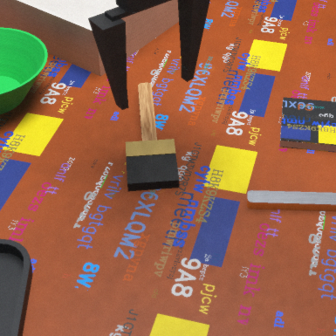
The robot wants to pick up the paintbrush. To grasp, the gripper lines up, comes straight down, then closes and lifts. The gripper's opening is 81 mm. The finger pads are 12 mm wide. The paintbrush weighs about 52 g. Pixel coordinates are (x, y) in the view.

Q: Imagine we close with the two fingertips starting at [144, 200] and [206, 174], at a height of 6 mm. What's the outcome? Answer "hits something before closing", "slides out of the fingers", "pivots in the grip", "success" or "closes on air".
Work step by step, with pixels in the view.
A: Way in: clear.
The fingers overlap it by 6 mm from their tips.
They meet a corner or a slope.
That's too steep for friction to hold.
Answer: slides out of the fingers
